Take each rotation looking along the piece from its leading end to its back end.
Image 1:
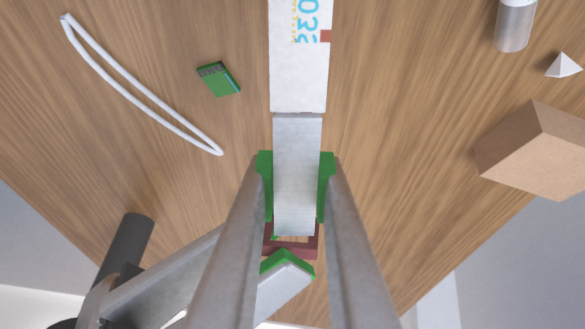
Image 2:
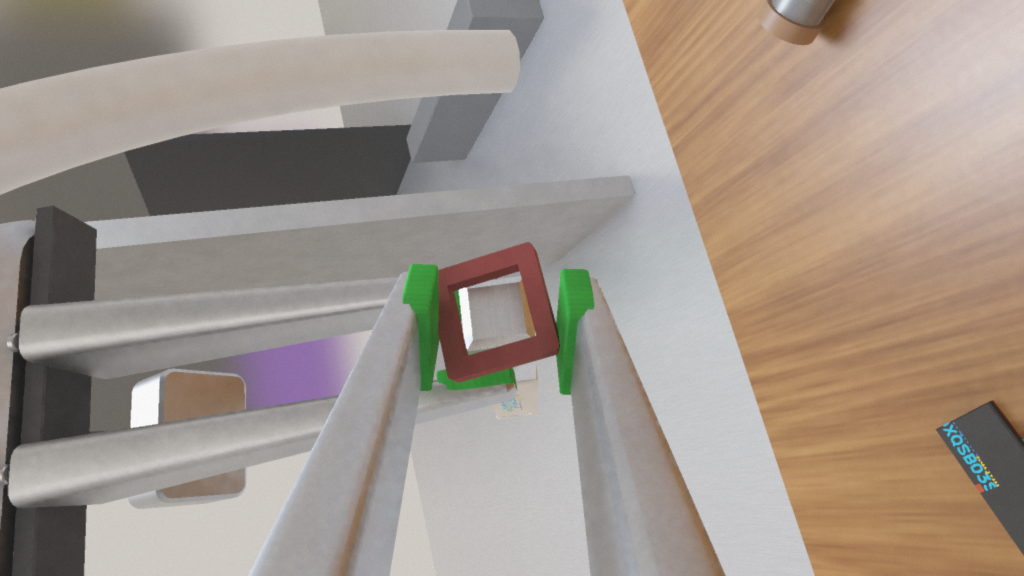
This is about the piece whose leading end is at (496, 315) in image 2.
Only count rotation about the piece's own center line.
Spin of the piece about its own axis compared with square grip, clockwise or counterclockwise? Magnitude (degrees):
clockwise, 15.2 degrees

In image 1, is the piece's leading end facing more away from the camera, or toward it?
toward
